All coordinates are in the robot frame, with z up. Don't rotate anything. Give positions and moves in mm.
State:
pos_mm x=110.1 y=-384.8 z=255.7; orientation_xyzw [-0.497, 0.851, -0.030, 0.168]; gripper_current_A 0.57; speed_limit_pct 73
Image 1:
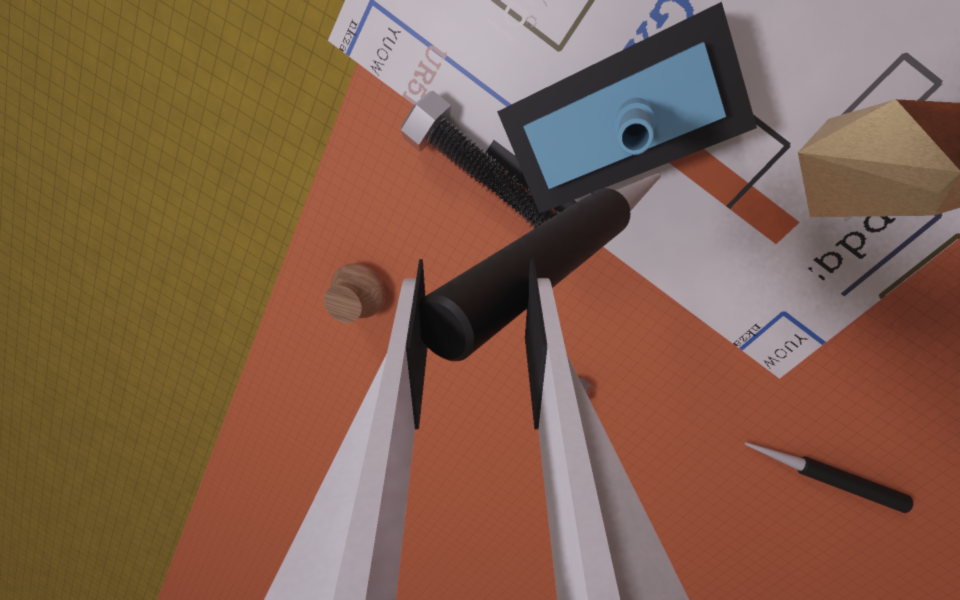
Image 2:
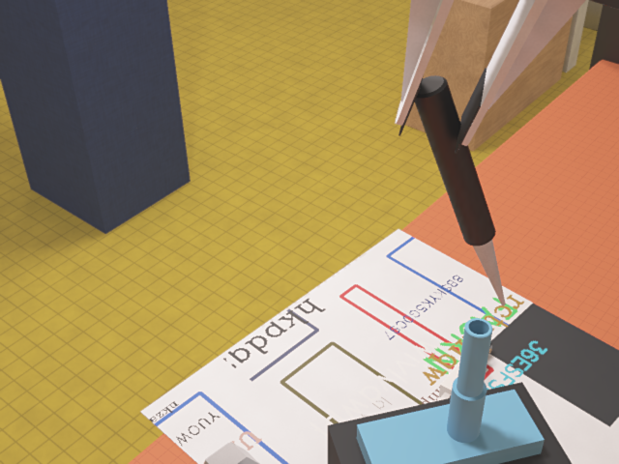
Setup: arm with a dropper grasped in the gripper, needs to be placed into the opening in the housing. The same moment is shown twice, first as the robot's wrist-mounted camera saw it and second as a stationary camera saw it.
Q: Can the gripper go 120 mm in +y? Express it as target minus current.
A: x=0.0 y=120.0 z=0.0
